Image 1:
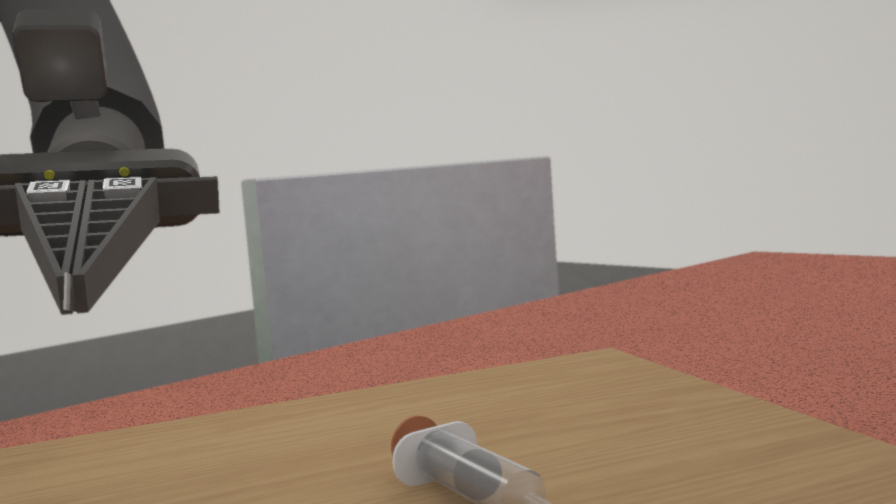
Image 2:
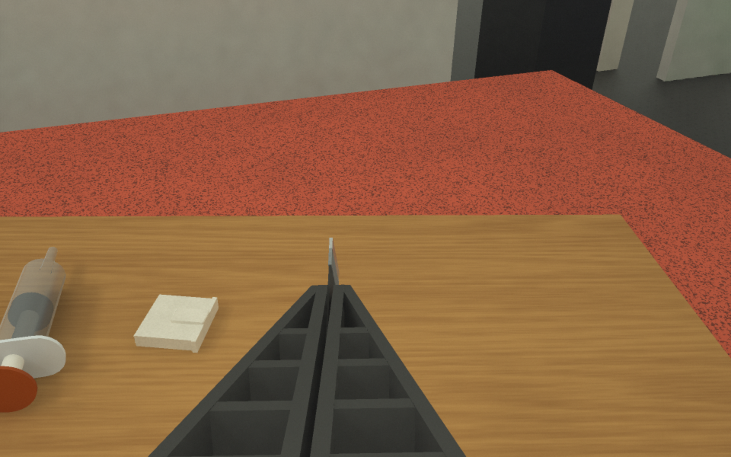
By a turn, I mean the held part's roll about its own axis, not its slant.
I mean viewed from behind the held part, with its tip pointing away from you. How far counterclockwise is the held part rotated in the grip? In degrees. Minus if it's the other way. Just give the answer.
5

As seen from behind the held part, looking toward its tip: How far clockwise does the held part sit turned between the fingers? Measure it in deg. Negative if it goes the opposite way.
-5

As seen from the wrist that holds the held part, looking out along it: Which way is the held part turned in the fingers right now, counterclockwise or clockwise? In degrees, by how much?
counterclockwise, 5°
